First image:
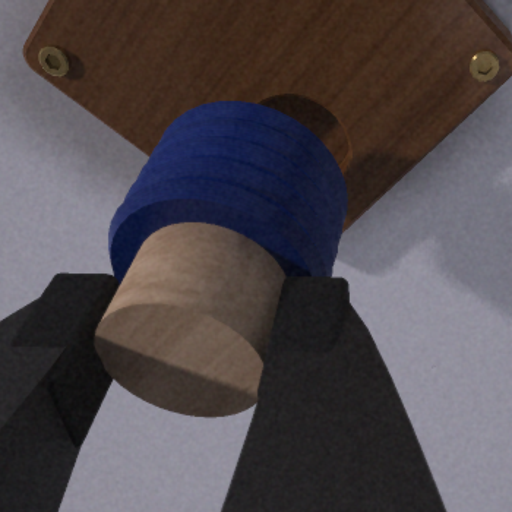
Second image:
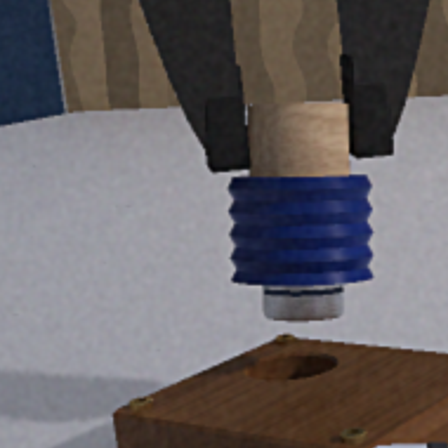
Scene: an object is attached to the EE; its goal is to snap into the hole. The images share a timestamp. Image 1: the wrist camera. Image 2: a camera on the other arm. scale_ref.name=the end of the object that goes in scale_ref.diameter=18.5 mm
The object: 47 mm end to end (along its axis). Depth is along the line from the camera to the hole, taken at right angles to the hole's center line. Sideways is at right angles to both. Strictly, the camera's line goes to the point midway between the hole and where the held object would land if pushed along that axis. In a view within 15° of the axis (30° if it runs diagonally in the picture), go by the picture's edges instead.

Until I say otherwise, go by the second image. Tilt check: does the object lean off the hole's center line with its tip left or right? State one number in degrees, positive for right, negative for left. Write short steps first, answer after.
Tip at [303, 316]
30 mm back along its center line: [300, 184]
If it were straight, that would be at [291, 185]
The difference has a component of 9.0 px right
At about 4.47 px/mm, that's 9.0 / 4.47 = 2.0 mm
Its back end leans asin(2.0 / 30) = 4° that way, so its tip points left
Final answer: -4
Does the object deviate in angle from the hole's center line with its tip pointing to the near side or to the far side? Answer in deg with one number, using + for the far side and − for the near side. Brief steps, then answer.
If it were straight, the object would be seen about 76° from end-on
It's seen about 82° from end-on
Its back end leans 82 - 76 = 6° to the far side, so its tip points to the near side
Final answer: -6
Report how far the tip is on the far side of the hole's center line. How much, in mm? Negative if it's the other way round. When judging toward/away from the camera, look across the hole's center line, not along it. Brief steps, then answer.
The second image: tip at [303, 316], hole at [291, 365]
The first image: tip at [263, 163], hole at [294, 151]
Let g be the gap along the axis, d the offset away from the second image's camera, and s the offset to the right in the second image
s ≈ 4.1 mm
In the second image it looks 11.1 mm out along the axis: 0.96 g + 0.28 d = 11.1
In the first image it looks 3.7 mm out along the axis: 0.45 g + 0.87 d + 0.2 s = 3.7
Solving: g = 12.5 mm, d = -3.1 mm
Final answer: -3.1
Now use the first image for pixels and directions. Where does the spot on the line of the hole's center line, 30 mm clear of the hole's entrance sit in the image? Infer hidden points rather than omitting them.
[271, 235]
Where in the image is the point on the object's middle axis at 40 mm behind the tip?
[198, 324]
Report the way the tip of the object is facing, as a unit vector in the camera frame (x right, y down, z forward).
[0.11, -0.74, 0.66]
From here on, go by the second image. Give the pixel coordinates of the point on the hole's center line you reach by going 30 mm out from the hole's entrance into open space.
[278, 240]
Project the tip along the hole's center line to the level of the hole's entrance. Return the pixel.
[309, 368]
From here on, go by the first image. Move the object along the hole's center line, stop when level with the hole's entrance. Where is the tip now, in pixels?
[273, 133]
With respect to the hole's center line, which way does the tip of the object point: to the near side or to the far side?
near side
